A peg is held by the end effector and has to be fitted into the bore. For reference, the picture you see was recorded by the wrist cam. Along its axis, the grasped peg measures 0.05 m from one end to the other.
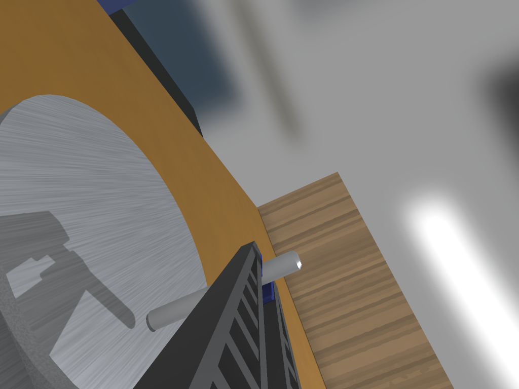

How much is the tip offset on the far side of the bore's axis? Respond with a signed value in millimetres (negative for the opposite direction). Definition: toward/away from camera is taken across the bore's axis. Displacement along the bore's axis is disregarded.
-8.6

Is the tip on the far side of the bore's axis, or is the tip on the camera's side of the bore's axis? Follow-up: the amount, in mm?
Camera's side, 8.6 mm
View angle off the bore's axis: 61.4 degrees
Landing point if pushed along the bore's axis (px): [138, 326]
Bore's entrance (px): [151, 322]
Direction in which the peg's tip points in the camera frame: [-0.91, 0.41, 0.09]
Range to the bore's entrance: 12.9 cm
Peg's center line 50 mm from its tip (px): [297, 259]
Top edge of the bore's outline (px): [148, 313]
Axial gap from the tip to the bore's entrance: 4.6 mm
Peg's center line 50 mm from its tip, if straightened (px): [297, 259]
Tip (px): [150, 321]
